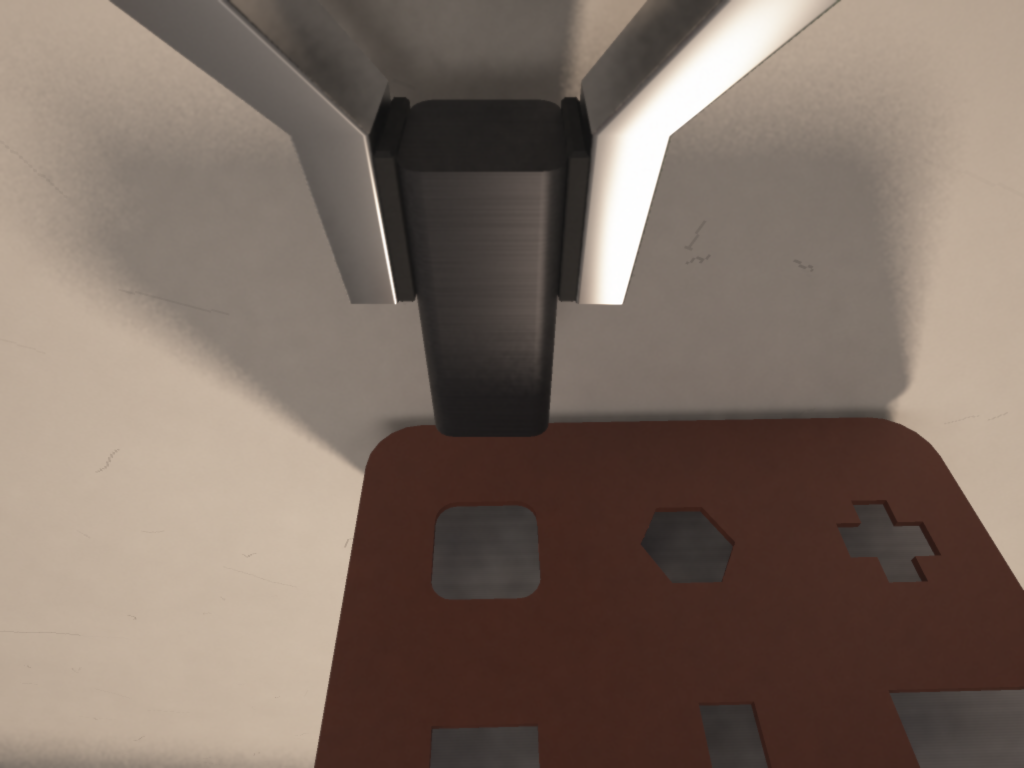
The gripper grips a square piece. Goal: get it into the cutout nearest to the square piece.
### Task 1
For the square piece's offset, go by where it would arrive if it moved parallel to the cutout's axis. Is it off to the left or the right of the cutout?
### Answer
right
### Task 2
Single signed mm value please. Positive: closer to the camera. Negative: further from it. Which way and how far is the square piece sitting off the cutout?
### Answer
-10.3
